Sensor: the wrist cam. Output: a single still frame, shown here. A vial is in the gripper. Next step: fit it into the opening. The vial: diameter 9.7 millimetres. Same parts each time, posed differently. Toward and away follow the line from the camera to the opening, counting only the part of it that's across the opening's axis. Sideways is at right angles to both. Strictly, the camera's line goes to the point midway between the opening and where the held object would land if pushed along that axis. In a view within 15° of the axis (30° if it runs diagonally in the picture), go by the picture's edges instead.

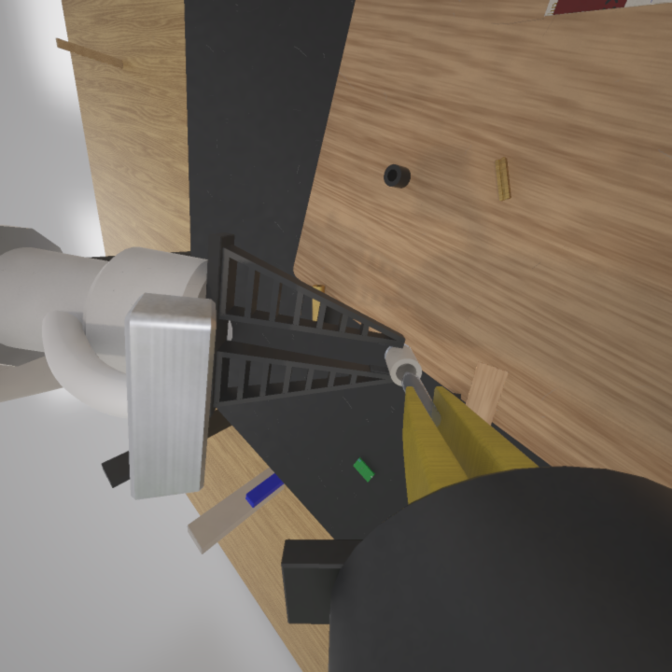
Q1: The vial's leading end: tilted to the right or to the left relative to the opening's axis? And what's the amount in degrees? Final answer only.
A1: Left, 1 degree
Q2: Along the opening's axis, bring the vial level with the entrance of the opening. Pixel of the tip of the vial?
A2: x=406, y=372
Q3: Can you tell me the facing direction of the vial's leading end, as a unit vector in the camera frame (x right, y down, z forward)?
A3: [-0.01, -0.35, 0.93]

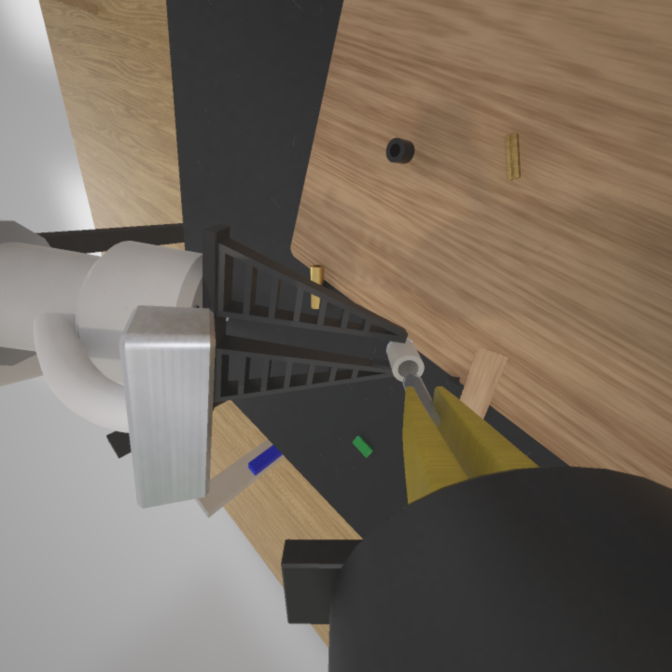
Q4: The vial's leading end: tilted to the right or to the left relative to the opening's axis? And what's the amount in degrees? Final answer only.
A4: Left, 2 degrees
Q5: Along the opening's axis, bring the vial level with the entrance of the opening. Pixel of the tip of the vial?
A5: x=408, y=372
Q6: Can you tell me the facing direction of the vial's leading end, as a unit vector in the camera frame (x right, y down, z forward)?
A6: [0.02, -0.35, 0.94]

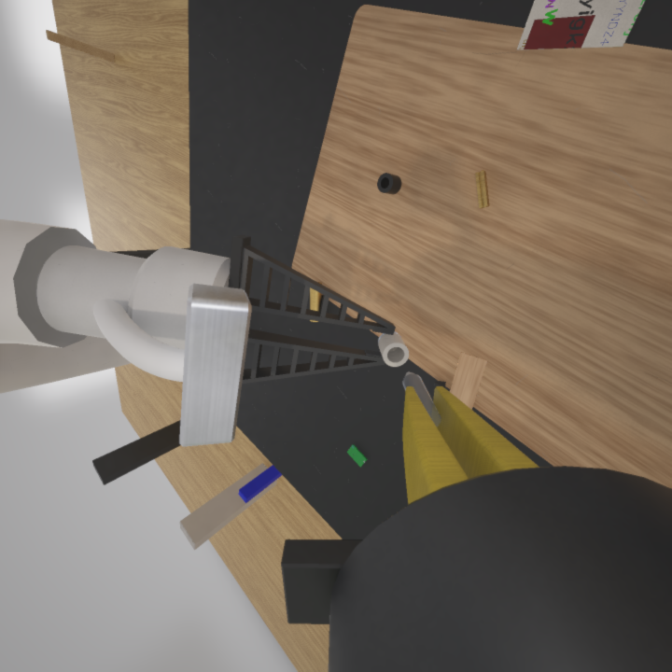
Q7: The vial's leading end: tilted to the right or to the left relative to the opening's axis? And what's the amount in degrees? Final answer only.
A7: Right, 1 degree
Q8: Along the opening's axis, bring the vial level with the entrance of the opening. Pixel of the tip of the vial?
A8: x=396, y=349
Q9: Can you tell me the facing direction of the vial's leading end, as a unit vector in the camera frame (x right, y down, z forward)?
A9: [0.02, -0.35, 0.94]

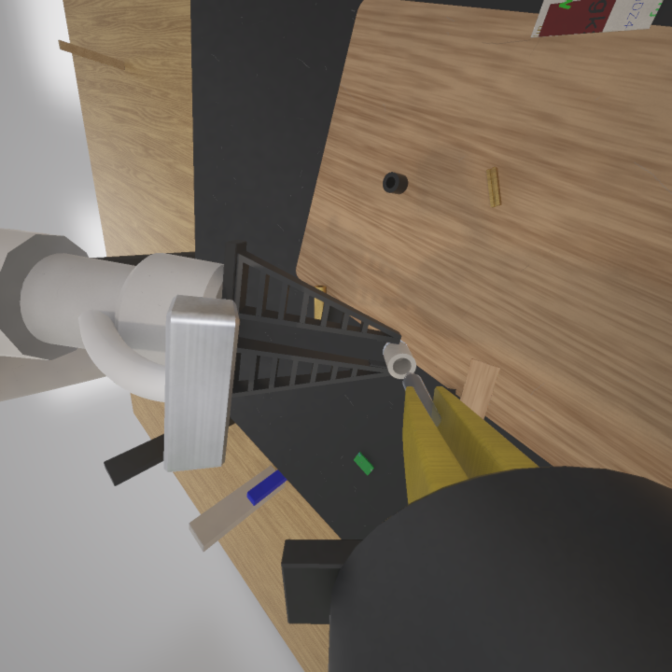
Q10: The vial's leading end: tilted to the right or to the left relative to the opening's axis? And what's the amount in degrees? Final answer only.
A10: 0 degrees
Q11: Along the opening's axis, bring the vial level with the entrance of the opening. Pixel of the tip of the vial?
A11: x=402, y=359
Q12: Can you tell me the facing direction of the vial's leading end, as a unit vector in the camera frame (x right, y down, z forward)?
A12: [0.02, -0.35, 0.94]

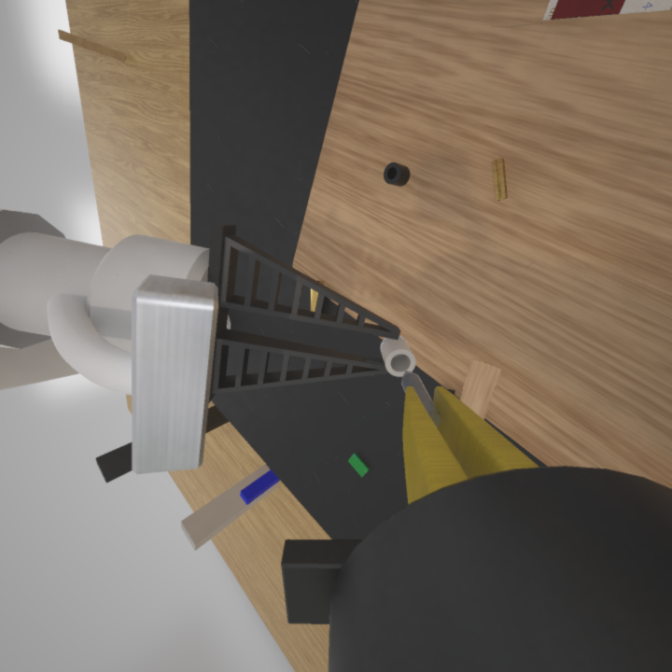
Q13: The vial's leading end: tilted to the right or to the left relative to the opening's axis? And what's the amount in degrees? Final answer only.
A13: Left, 1 degree
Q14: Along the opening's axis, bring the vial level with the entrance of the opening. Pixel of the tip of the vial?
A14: x=403, y=365
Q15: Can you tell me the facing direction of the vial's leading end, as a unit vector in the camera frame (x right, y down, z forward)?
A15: [-0.02, -0.38, 0.92]

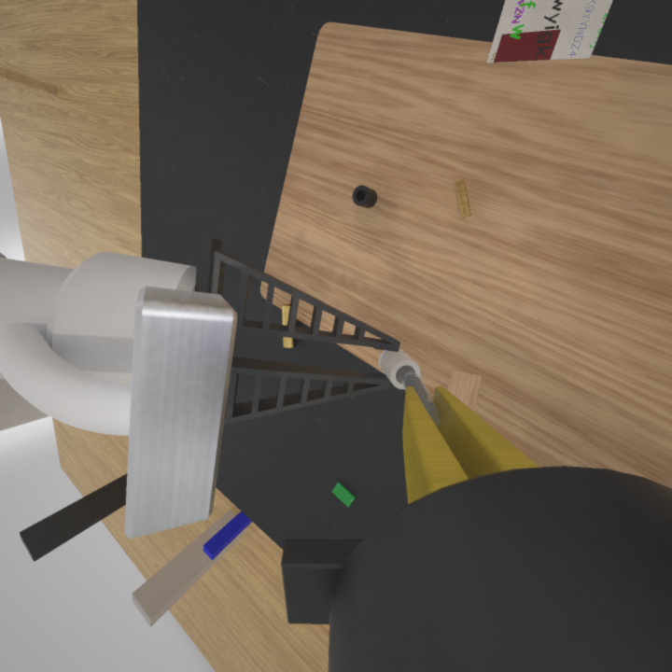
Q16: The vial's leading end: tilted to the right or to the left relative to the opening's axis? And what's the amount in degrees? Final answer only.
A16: Right, 10 degrees
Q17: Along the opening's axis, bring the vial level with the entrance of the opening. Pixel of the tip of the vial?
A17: x=408, y=373
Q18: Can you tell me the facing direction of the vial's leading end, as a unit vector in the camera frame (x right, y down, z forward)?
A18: [0.02, -0.35, 0.94]

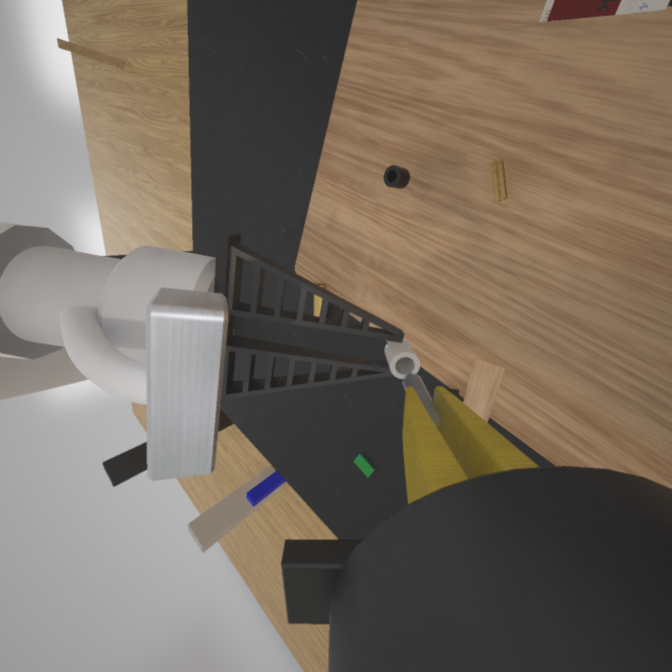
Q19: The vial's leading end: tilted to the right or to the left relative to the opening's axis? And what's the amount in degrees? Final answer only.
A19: 0 degrees
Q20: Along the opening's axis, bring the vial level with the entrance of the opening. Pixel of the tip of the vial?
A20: x=405, y=365
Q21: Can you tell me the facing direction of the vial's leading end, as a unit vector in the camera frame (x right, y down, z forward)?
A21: [0.02, -0.35, 0.94]

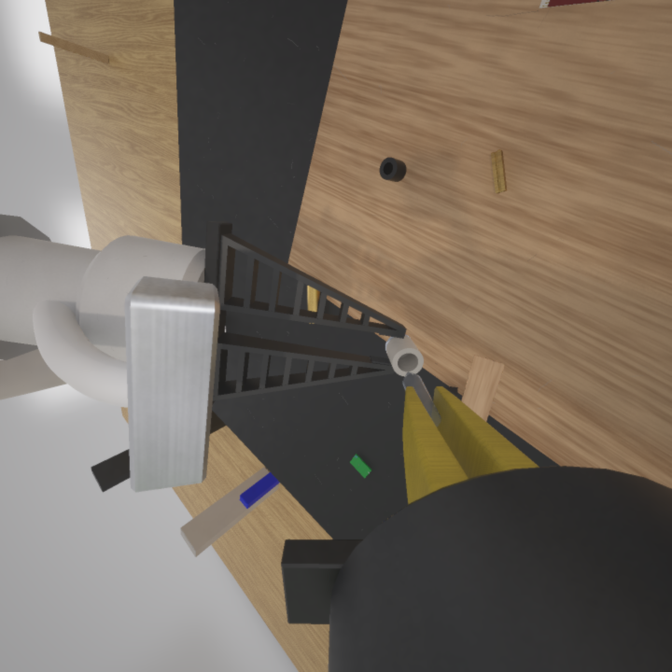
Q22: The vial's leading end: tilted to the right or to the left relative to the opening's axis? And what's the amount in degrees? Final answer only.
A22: Right, 1 degree
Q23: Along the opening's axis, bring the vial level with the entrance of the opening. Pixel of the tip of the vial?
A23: x=407, y=371
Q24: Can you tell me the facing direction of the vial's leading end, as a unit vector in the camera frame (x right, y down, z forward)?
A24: [0.02, -0.35, 0.94]
